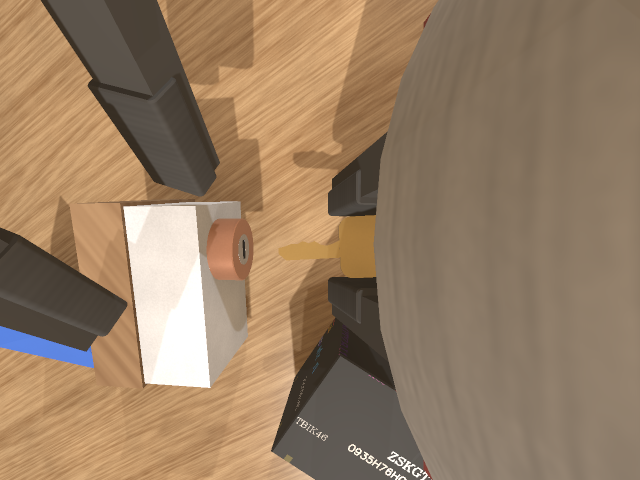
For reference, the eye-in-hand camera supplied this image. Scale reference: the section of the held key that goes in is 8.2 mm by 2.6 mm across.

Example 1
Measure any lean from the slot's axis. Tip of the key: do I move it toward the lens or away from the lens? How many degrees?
Away from the lens, 6.9°
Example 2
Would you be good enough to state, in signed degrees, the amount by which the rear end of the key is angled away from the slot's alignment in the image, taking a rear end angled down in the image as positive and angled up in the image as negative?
-3.4°
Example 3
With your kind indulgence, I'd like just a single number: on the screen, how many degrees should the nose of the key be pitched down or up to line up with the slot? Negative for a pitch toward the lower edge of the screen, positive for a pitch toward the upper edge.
+3.4°
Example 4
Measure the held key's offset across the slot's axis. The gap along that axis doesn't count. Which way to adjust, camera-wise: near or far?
Far.
